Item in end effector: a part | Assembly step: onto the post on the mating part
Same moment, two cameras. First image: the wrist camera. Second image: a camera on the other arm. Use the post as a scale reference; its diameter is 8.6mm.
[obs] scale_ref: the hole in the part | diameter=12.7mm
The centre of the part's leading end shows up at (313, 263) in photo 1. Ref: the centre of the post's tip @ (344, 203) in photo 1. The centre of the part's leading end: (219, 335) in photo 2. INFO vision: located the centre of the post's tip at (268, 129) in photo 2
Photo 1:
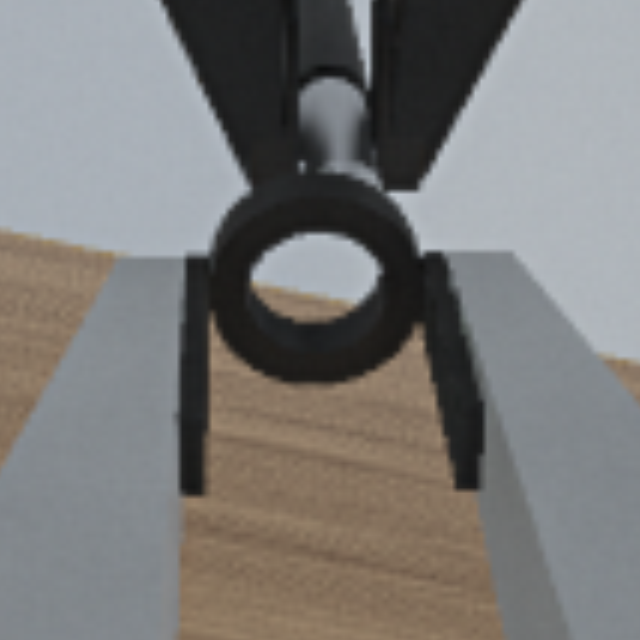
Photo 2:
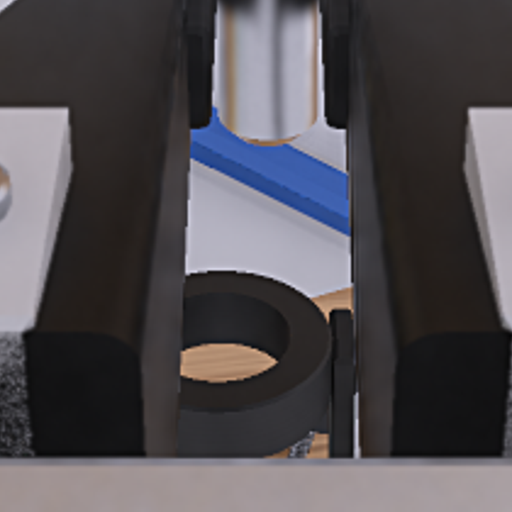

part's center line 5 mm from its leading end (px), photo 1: (316, 290)
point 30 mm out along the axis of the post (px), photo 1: (368, 355)
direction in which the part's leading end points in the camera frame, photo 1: [-0.01, -0.39, 0.92]
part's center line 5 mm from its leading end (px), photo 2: (220, 381)
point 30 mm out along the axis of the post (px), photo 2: (268, 410)
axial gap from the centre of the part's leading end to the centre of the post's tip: 1.90 cm
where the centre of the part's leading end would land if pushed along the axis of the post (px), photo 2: (217, 149)
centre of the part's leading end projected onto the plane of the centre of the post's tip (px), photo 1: (304, 176)
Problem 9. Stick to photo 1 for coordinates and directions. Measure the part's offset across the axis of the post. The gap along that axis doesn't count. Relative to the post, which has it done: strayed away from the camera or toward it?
toward
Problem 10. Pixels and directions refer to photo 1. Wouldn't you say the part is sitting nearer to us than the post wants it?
Yes
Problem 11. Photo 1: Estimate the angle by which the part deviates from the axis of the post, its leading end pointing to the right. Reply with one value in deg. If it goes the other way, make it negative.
0
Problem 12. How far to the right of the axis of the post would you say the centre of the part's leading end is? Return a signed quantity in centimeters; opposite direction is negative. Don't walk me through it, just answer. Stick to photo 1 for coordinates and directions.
-0.39
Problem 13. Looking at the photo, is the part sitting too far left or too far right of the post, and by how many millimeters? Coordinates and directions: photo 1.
Too far left, 3.9 mm
